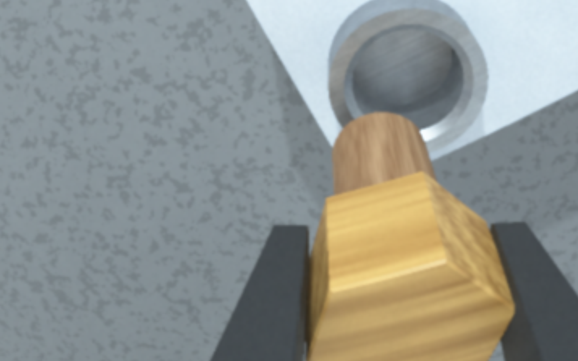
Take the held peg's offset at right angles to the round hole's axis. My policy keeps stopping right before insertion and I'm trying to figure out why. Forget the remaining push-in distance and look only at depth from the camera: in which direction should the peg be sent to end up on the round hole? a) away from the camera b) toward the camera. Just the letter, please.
b

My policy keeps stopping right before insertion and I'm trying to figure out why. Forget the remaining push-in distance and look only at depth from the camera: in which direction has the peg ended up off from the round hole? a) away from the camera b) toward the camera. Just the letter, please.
a

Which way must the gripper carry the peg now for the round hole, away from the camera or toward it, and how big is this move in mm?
Toward the camera, 12.0 mm.

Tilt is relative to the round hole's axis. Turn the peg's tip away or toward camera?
away

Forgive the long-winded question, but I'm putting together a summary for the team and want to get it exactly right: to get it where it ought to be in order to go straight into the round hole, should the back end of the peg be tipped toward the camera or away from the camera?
Toward

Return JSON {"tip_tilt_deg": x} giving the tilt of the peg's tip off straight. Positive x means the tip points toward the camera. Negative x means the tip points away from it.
{"tip_tilt_deg": 2}

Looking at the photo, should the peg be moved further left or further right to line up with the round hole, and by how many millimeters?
Further right, 10.1 mm
